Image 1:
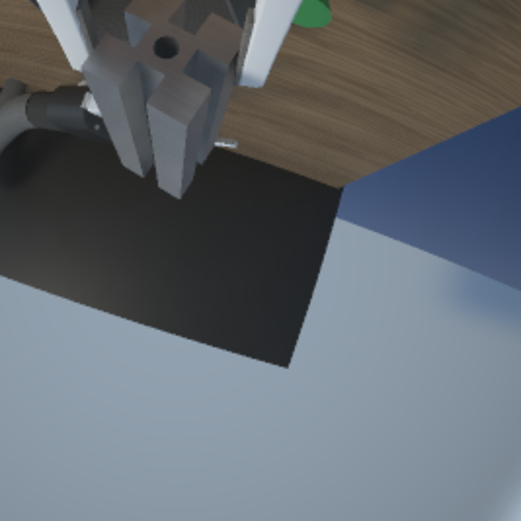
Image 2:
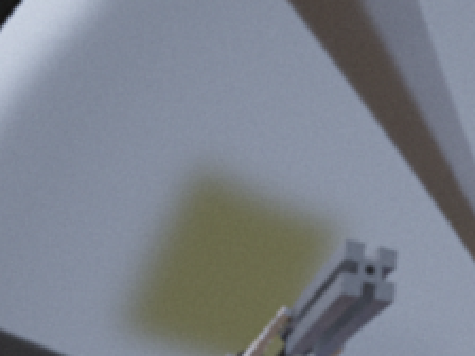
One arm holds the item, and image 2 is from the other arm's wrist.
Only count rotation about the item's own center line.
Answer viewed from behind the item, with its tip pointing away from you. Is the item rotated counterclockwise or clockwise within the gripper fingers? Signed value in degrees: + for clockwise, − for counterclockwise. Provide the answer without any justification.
25.1
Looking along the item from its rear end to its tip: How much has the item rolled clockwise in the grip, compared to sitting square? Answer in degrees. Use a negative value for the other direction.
25.1
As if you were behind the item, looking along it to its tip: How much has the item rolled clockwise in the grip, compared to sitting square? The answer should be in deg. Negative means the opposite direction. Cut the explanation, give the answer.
25.1
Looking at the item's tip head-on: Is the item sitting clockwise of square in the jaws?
no
